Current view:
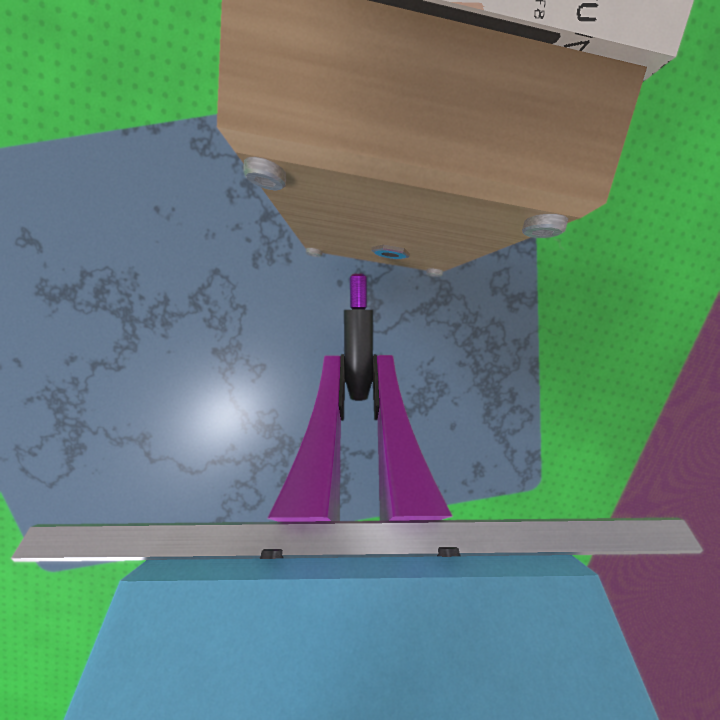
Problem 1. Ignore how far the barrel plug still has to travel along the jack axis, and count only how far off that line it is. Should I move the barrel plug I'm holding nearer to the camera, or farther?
I should move it farther.
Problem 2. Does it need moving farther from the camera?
Yes.
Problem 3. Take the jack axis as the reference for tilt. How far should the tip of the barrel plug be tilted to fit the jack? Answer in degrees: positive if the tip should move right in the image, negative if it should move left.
+8.9°
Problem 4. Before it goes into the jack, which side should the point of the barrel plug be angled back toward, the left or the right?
It should be angled back toward the right.
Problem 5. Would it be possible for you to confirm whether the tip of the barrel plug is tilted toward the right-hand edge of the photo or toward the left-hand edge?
It is tilted toward the left-hand edge.
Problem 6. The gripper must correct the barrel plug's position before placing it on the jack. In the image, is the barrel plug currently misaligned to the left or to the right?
To the left
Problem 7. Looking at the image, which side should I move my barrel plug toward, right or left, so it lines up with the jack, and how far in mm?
Right, 9.3 mm
